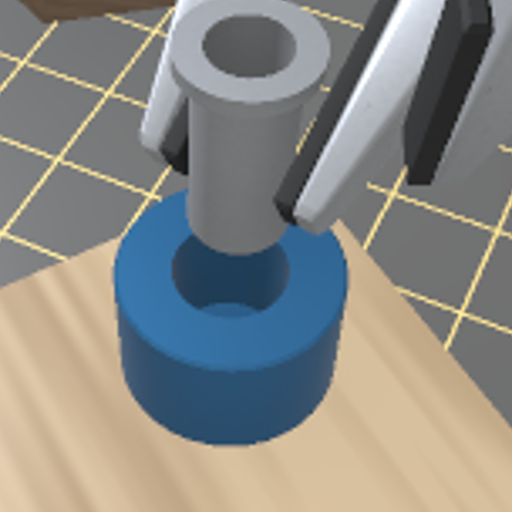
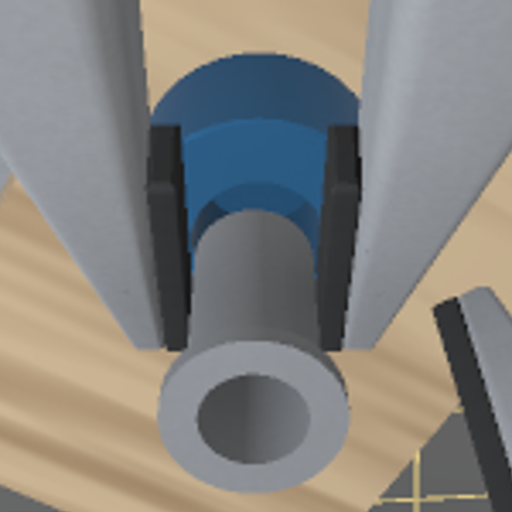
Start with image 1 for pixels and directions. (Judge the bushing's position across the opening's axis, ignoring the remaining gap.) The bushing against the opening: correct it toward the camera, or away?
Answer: toward the camera
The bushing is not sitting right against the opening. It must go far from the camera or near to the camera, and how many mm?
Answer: Near to the camera, by 2.0 mm.
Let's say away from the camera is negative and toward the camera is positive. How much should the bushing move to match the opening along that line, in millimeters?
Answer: +2.0 mm
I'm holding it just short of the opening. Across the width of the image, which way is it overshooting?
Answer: To the right.
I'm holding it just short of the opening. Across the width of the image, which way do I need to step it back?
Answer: To the left.
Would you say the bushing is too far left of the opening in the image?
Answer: No
